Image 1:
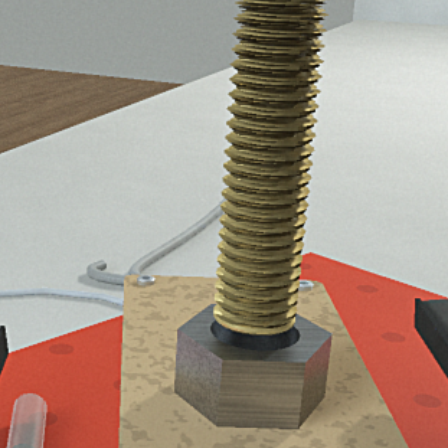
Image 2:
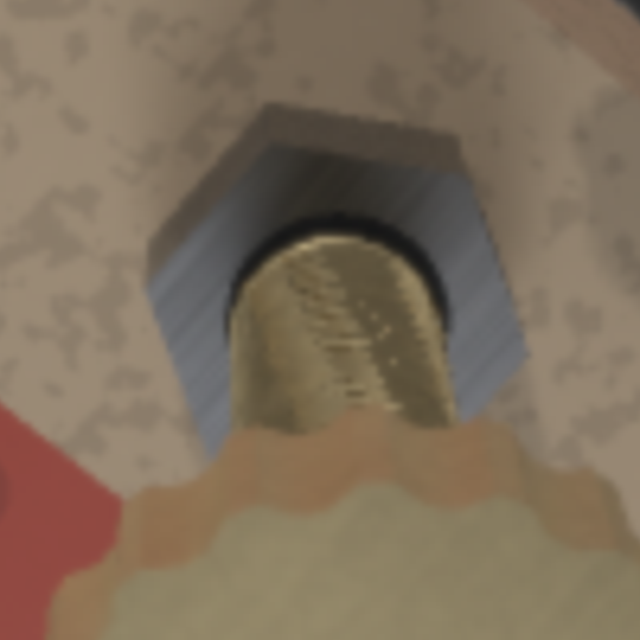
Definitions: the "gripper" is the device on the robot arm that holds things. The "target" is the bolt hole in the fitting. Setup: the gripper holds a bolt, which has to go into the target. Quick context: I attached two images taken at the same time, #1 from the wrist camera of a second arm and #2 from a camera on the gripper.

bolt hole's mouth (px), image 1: [255, 331]
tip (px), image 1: [254, 319]
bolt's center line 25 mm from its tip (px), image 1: [265, 191]
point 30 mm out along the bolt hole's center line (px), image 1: [268, 178]
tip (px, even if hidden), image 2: [335, 335]
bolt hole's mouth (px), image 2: [337, 322]
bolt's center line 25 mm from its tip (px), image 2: [346, 441]
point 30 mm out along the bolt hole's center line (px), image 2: [351, 447]
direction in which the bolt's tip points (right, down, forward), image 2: [0.04, -0.33, 0.94]
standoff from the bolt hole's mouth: 3 mm
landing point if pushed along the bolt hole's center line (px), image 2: [334, 326]
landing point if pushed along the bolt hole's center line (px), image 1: [253, 331]
